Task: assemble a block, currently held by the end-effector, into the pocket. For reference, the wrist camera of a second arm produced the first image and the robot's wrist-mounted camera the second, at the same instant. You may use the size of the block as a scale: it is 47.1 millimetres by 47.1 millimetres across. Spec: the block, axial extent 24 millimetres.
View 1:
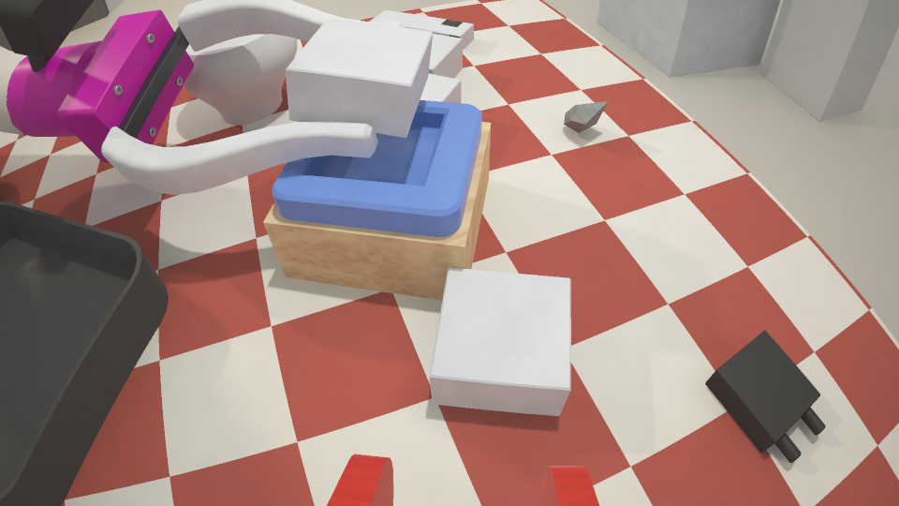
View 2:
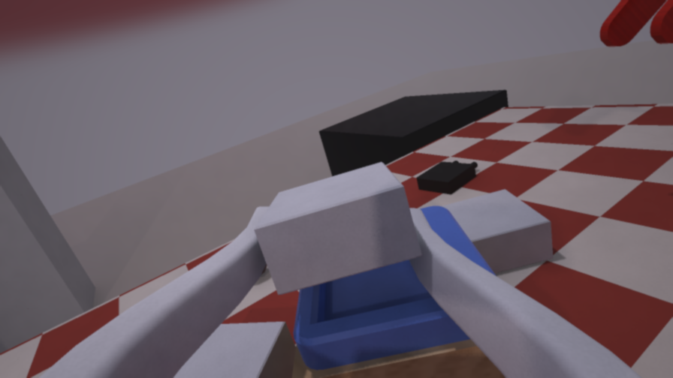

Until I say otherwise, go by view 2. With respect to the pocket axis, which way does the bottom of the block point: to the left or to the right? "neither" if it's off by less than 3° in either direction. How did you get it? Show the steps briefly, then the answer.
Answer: Bottom at (347, 248)
20 mm back along its center line: (331, 199)
If it were straight, that would be at (332, 201)
The difference has a component of 0.7 px to the left
At about 2.76 px/mm, that's 0.7 / 2.76 = 0.3 mm
Its back end leans asin(0.3 / 20) = 1° that way, so its bottom points to the right
Final answer: neither
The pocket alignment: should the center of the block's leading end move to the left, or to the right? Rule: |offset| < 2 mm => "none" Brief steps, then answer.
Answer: Bottom at (347, 248), pocket at (375, 264)
Gap along the axis ≈ 14.6 mm
Pushed straight in, it lands at (356, 279)
Its miss has a component of 22.7 px to the left
Scale that way ≈ 2.5 px/mm
Offset = 22.7 / 2.5 = 9.1 mm
Final answer: Right
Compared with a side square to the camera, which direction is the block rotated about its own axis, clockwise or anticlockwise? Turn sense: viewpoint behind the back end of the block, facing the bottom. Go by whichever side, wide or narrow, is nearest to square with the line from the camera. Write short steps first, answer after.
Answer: Across its bottom, its midline runs from (289, 264) to (405, 231)
Square to the camera, that would run from (289, 266) to (404, 230)
So it's rolled about 5° clockwise
Final answer: Clockwise
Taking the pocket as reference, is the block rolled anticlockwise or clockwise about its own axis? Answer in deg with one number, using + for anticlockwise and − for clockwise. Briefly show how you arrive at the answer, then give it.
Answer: Across its bottom, its midline runs from (289, 264) to (405, 231)
Matched to the pocket, that would run from (290, 263) to (406, 232)
So it's rolled about 2° anticlockwise
Final answer: 2
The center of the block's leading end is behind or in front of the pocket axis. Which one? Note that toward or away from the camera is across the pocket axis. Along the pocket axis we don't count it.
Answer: In front
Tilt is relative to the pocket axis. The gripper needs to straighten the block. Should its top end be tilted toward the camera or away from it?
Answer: toward
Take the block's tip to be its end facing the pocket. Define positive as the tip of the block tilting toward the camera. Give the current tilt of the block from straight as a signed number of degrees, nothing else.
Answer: 8
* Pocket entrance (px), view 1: (376, 138)
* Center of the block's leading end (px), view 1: (362, 97)
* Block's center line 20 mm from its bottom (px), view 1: (363, 55)
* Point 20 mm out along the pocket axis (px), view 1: (371, 98)
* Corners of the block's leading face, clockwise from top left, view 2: (296, 242), (395, 214), (419, 256), (280, 294)
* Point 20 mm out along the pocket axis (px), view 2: (364, 222)
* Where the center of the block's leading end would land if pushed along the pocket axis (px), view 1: (367, 125)
